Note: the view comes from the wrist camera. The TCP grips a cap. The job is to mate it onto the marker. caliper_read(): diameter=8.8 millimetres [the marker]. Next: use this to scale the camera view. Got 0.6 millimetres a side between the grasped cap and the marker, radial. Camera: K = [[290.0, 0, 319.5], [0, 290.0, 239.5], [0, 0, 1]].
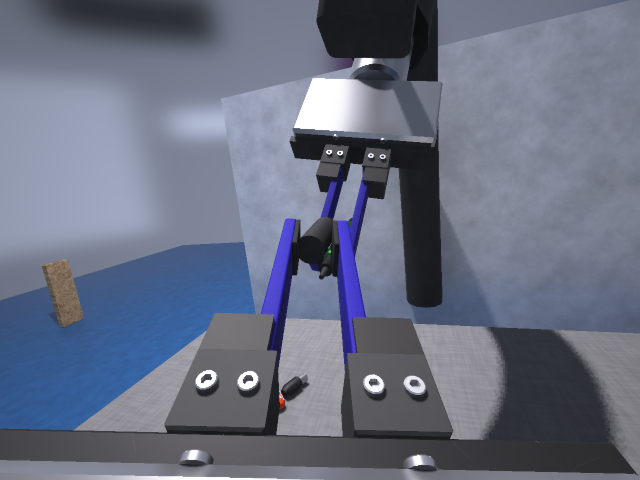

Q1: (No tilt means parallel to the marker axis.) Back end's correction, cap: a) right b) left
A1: b
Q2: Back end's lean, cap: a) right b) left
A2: a
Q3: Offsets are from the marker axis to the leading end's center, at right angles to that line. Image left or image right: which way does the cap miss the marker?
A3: Image right
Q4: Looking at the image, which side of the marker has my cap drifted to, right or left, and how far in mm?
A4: Right, 2.4 mm
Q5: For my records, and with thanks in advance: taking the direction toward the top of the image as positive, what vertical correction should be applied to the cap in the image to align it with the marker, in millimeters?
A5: -27.7 mm
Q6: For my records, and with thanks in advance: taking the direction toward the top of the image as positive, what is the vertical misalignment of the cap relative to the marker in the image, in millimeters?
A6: +27.7 mm
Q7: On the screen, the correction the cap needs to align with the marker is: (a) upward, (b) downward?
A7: (b) downward
